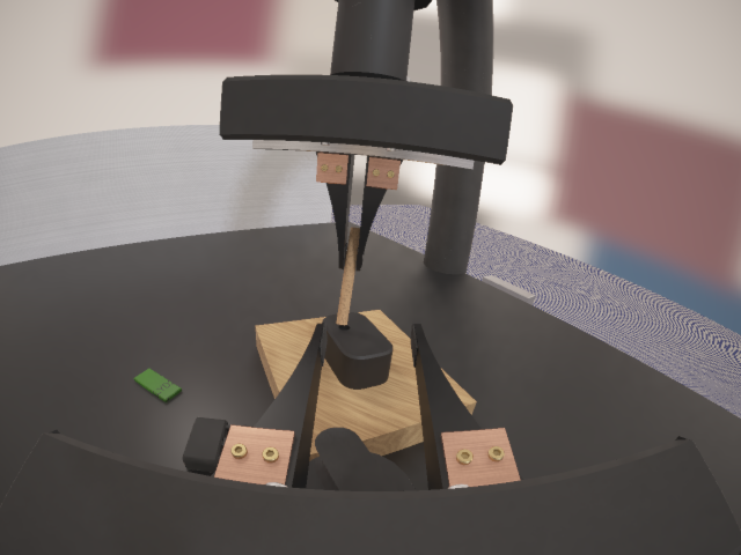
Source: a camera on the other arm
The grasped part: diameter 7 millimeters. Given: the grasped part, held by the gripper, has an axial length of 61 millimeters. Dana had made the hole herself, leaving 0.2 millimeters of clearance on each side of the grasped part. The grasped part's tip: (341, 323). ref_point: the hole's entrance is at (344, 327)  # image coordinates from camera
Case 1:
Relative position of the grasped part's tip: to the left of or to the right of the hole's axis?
Left
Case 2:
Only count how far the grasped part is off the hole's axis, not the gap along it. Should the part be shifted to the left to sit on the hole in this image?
No
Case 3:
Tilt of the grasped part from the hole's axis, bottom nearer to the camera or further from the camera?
Nearer
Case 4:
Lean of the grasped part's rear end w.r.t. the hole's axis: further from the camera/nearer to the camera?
Further
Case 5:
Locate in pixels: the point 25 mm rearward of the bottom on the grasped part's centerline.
(347, 285)
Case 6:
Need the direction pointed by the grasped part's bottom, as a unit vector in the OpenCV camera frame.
[-0.15, 0.99, 0.07]
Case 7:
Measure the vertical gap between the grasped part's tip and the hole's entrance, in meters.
0.0032 m
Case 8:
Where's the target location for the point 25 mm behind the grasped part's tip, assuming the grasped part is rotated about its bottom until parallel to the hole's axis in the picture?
(344, 287)
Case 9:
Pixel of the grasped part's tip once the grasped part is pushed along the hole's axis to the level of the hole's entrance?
(341, 328)
